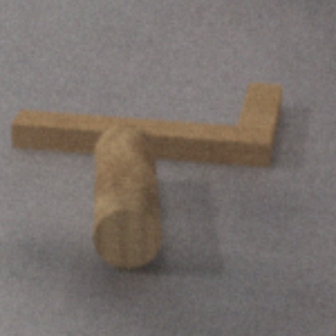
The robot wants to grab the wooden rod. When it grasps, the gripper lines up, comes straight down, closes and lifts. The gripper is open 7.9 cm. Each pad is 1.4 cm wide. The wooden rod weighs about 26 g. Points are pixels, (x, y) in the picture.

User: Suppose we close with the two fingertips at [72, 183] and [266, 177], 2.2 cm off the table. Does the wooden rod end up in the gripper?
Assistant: No.
